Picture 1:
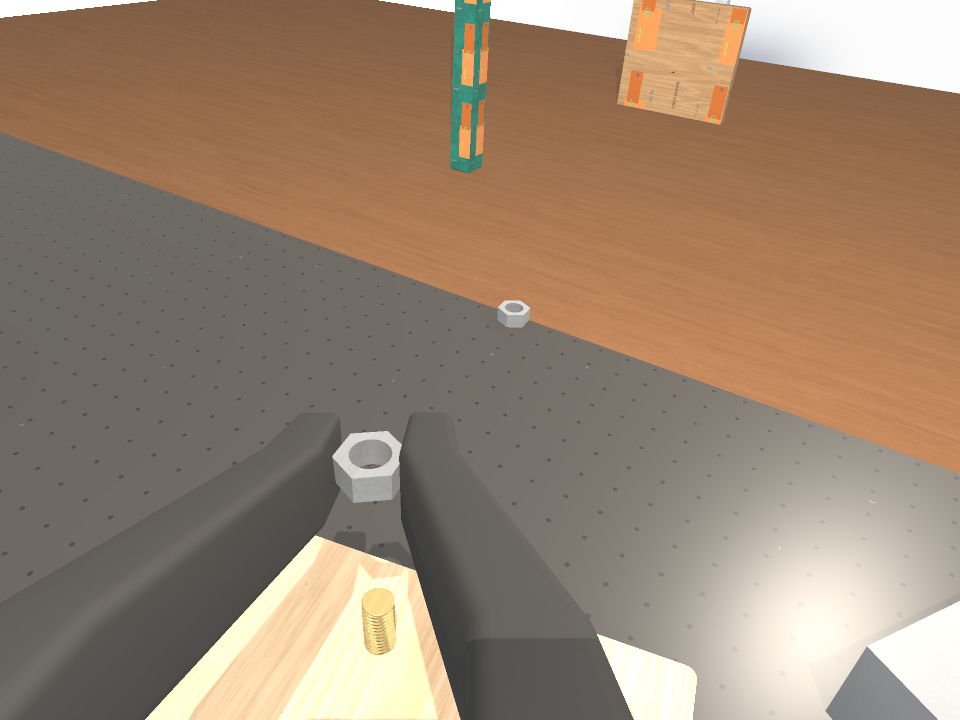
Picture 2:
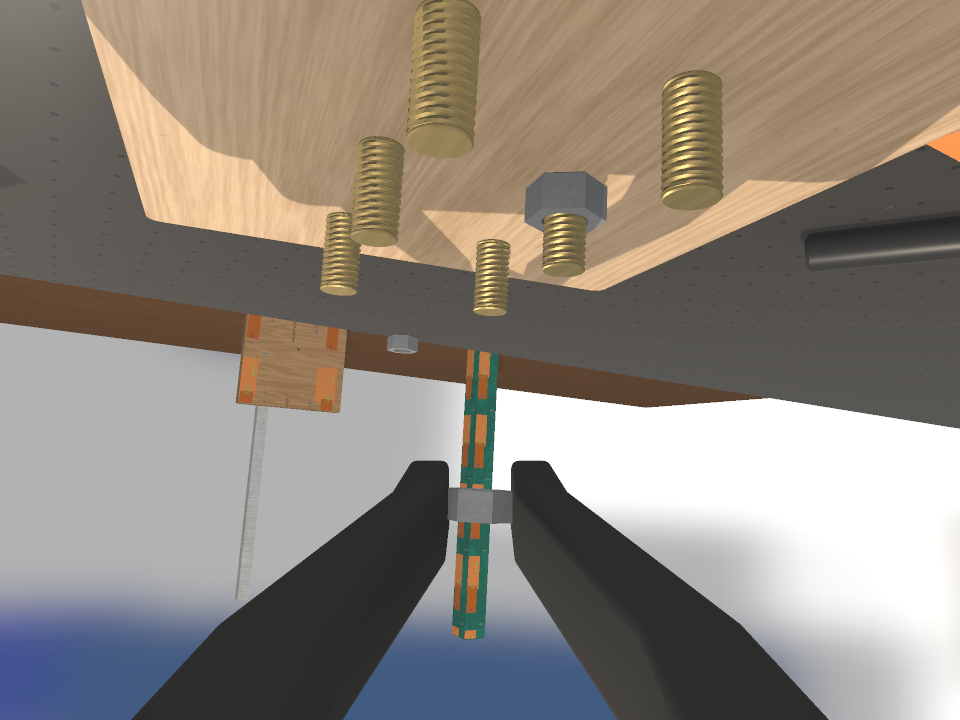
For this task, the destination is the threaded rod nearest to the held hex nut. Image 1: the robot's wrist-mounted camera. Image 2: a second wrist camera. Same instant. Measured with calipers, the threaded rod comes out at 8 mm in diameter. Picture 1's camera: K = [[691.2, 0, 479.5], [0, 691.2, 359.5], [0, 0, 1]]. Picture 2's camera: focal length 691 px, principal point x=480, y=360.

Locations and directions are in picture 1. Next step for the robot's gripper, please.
It's lined up and straight, so guide it straight on.
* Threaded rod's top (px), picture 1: x=377, y=601
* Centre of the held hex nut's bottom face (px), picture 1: x=371, y=478
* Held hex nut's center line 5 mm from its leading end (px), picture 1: x=370, y=460
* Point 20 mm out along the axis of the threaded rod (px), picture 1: x=374, y=544
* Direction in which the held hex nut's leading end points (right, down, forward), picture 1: [-0.05, 0.82, 0.57]
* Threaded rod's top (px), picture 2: x=490, y=312
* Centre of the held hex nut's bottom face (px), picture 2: x=480, y=489
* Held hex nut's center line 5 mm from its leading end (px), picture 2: x=479, y=512
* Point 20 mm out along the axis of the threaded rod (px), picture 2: x=485, y=399
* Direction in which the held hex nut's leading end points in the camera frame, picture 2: [0.05, -0.98, 0.17]
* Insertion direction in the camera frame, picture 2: [0.05, -0.98, 0.17]
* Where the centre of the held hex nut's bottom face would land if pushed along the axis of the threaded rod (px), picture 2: x=490, y=312
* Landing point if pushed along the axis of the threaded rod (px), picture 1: x=377, y=600
